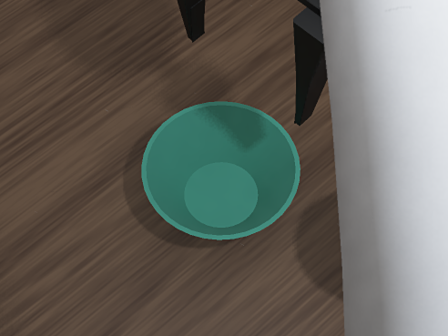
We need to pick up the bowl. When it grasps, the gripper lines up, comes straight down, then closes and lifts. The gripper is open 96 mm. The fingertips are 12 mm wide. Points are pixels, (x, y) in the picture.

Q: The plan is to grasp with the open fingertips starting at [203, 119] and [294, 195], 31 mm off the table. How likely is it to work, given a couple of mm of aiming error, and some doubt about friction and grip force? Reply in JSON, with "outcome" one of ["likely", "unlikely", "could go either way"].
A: {"outcome": "unlikely"}
